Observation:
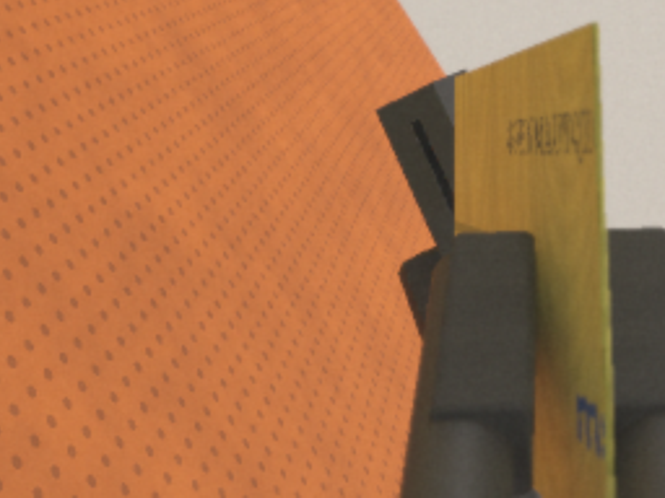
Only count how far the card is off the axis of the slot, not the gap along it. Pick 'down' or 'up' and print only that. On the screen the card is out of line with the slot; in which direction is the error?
up
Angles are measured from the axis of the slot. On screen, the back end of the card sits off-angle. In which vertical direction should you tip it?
Down
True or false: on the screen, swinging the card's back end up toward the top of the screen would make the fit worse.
True
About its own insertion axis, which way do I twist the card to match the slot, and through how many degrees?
Counterclockwise, through 25.1 degrees.
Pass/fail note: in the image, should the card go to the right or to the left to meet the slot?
To the right
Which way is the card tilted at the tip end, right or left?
Left
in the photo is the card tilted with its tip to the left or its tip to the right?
left
